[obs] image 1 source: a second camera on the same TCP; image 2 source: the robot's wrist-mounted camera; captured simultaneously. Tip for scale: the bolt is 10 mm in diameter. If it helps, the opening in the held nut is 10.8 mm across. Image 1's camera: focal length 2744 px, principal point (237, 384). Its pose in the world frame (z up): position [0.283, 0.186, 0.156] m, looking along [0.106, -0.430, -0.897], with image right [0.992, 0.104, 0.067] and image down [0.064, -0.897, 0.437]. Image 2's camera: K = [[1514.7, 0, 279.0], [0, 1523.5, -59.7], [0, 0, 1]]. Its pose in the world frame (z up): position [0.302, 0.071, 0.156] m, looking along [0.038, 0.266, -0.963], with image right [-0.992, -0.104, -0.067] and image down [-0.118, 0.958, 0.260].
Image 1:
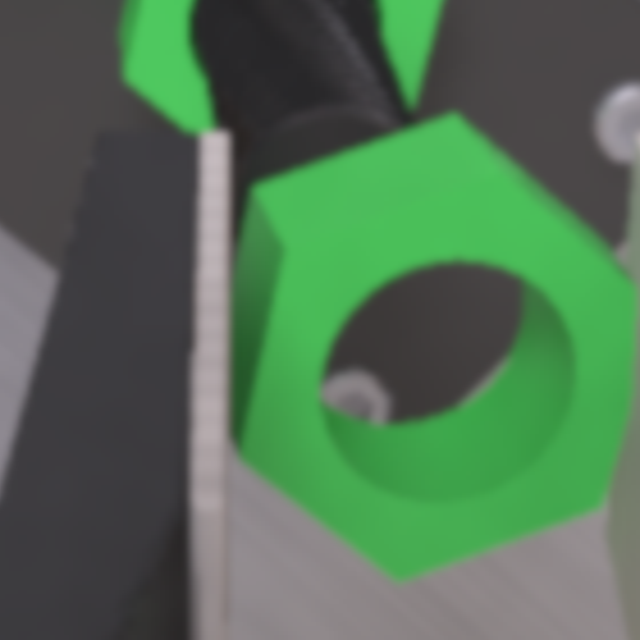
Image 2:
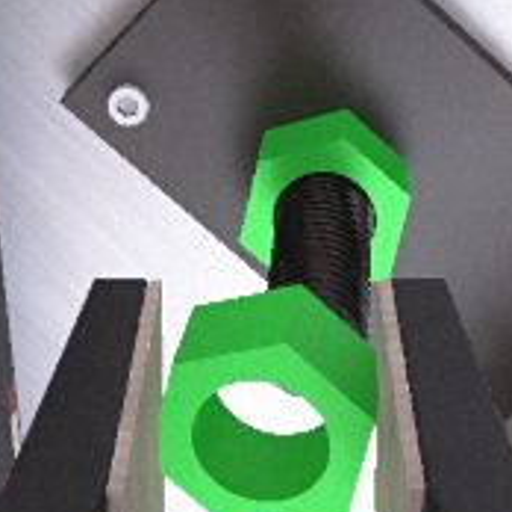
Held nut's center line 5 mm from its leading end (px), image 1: (430, 352)
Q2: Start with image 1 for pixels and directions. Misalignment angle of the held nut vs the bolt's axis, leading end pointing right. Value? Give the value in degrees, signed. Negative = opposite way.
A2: -6
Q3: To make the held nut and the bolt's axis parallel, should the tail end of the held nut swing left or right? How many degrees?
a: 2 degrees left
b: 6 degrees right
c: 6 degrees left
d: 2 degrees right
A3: c
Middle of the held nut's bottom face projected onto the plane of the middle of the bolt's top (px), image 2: (283, 331)
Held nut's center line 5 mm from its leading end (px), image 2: (267, 414)
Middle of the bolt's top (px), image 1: (332, 208)
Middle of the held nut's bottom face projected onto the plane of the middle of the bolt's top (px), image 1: (385, 246)
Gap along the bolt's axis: 7 mm
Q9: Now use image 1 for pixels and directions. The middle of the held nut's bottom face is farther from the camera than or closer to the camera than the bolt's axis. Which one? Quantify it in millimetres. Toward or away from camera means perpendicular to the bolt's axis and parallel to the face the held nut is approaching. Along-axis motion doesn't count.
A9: 3 mm farther
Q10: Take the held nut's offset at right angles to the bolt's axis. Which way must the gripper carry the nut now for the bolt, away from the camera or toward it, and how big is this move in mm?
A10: Toward the camera, 3 mm.
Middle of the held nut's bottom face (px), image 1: (405, 311)
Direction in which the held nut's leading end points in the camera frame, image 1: [-0.16, -0.37, 0.92]
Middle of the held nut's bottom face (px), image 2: (277, 377)
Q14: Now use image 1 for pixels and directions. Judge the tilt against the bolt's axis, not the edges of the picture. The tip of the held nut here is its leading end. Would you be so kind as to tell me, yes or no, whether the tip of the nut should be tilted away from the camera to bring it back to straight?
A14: No
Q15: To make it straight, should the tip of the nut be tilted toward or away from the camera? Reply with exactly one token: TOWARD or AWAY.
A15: TOWARD
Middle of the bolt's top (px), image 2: (312, 352)
